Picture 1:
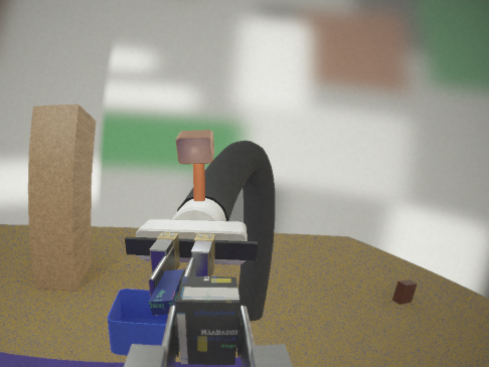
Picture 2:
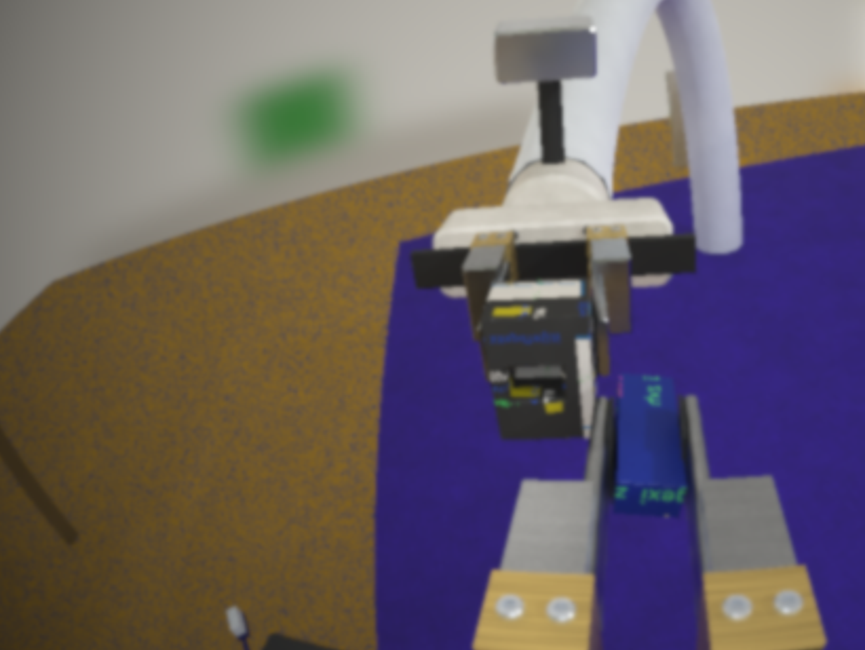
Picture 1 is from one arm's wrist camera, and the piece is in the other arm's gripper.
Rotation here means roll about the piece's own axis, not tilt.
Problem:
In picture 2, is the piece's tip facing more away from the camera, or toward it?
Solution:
away
